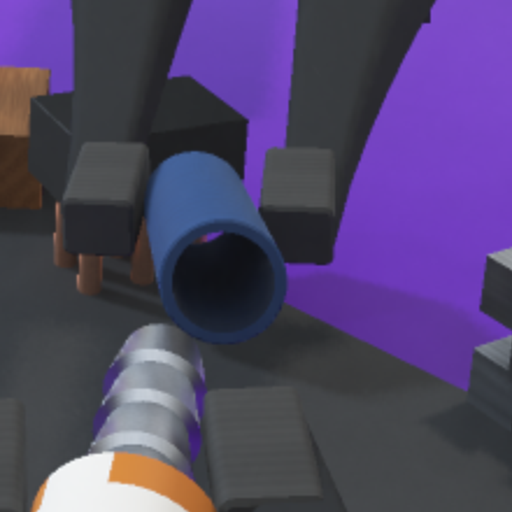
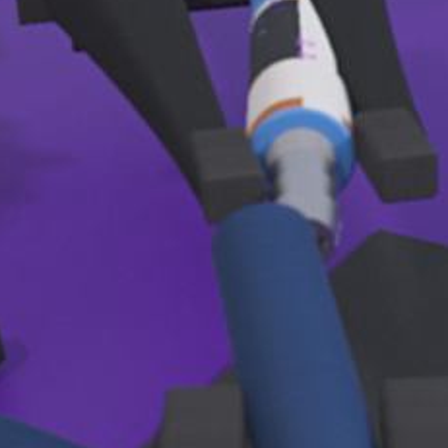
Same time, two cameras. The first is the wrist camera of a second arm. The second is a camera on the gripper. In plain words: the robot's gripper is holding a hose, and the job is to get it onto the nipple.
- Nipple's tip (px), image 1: [162, 358]
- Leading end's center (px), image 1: [223, 282]
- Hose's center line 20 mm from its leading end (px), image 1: [207, 239]
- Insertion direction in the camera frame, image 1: [-0.18, 0.36, -0.92]
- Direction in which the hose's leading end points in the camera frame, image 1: [-0.02, 0.08, -1.00]
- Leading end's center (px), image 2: [261, 240]
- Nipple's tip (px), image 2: [306, 244]
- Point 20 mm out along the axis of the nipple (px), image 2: [310, 325]
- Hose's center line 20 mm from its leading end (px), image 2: [292, 361]
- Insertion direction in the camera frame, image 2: [0.02, -0.34, 0.94]
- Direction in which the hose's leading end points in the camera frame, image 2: [-0.17, -0.58, 0.80]
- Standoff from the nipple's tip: 0.7 cm
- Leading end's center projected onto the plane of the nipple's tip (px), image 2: [261, 214]
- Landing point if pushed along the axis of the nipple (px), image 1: [217, 319]

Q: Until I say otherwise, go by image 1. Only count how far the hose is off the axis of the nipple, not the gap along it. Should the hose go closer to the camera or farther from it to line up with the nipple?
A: Farther

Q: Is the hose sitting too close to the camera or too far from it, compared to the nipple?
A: Too close

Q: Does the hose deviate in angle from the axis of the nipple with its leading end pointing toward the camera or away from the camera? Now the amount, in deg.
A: Toward, 18°

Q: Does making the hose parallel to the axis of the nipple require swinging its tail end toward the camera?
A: Yes

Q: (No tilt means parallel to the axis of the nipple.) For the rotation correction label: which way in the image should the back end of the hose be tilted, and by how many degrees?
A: Right, 7°
